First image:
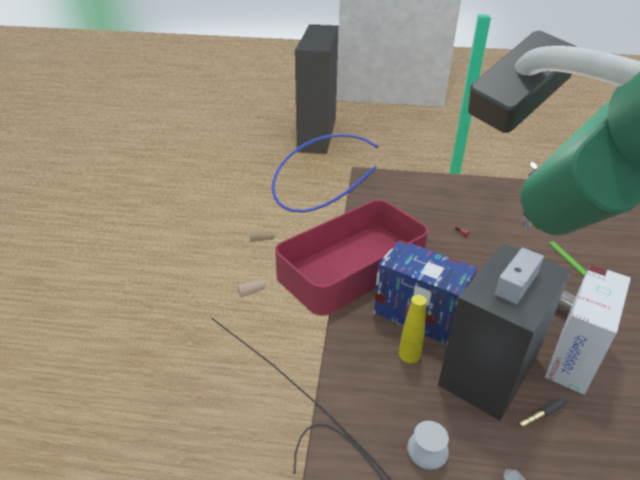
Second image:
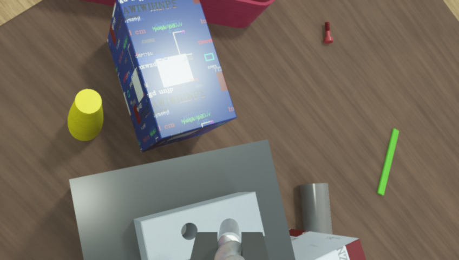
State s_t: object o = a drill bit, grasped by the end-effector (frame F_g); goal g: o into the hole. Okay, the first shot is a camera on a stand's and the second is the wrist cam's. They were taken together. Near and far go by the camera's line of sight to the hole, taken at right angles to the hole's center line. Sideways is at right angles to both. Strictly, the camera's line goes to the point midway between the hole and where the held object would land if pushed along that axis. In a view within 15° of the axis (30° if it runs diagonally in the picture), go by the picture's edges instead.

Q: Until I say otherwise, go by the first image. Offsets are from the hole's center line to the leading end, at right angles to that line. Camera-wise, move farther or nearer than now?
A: Nearer
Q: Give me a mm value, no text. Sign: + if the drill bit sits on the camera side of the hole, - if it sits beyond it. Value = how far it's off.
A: -2.5
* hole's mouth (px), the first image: (518, 269)
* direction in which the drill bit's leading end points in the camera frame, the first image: [0.24, 0.58, 0.78]
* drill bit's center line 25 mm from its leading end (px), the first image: (528, 207)
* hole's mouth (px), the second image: (189, 231)
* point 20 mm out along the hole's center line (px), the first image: (523, 252)
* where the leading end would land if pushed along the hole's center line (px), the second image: (191, 220)
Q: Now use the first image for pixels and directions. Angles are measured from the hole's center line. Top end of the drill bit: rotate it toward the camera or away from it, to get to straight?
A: Away
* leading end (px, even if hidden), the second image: (229, 227)
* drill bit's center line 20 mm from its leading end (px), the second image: (229, 237)
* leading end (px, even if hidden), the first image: (526, 225)
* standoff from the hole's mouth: 4.55 cm
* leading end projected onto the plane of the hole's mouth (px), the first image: (514, 267)
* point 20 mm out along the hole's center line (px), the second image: (203, 235)
